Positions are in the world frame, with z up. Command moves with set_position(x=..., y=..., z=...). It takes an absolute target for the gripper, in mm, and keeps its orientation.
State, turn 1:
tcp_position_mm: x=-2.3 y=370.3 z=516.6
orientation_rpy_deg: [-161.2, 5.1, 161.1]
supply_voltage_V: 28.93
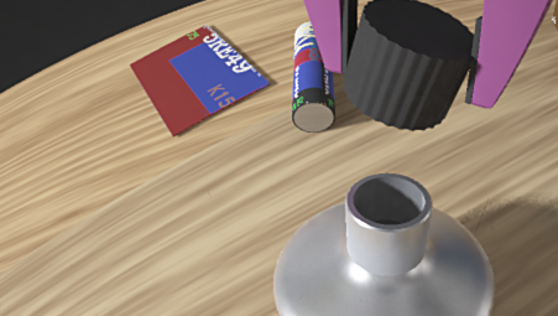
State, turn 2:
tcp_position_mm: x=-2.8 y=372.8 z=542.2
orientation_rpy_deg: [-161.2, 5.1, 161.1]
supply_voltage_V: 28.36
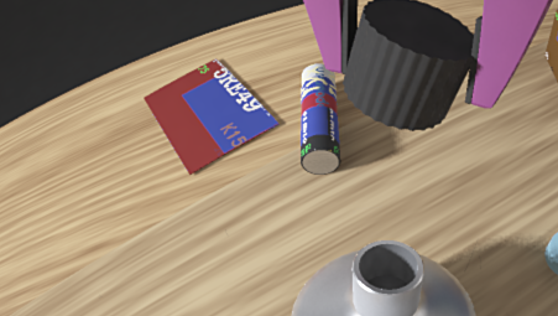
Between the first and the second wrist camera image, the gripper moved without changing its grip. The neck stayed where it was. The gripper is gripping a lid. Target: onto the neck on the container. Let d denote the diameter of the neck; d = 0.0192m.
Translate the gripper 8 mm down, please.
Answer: set_position(x=-2.8, y=372.8, z=534.2)
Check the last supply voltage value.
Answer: 28.36 V
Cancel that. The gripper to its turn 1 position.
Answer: set_position(x=-2.3, y=370.3, z=516.6)
